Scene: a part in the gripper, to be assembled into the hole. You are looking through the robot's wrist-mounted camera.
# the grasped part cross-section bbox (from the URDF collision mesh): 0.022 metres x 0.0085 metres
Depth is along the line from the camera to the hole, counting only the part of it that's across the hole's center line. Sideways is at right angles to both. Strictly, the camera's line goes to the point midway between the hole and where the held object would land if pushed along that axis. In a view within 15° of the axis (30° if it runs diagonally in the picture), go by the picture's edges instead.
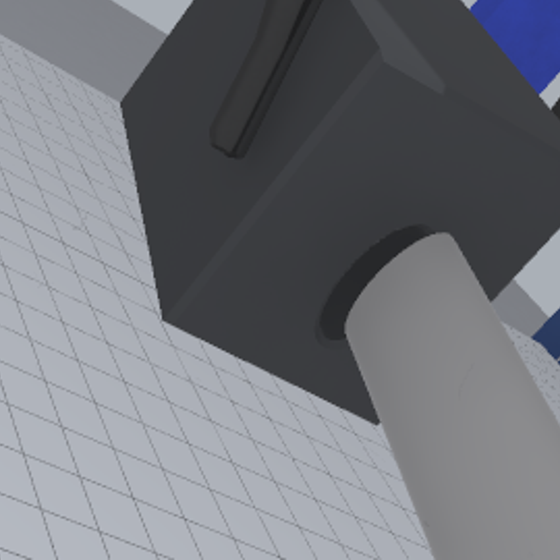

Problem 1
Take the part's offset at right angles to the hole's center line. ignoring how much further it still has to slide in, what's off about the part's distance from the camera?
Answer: it's too close
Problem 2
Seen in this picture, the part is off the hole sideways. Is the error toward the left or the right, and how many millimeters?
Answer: Toward the right, 3 mm
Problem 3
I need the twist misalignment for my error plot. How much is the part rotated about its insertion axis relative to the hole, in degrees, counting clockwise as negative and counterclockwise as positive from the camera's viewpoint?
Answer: -2°
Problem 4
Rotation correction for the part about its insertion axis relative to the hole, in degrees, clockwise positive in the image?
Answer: -2
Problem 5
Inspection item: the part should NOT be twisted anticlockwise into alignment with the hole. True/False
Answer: False
